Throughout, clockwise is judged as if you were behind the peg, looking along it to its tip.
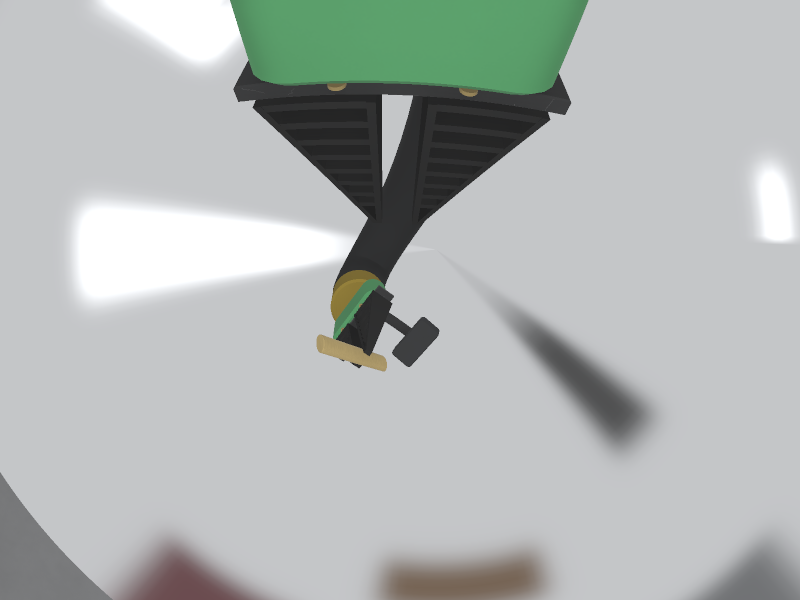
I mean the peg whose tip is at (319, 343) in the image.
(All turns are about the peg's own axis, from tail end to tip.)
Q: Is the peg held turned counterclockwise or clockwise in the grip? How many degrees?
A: counterclockwise, 19°

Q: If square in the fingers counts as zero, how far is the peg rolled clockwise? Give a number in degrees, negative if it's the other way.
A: -19
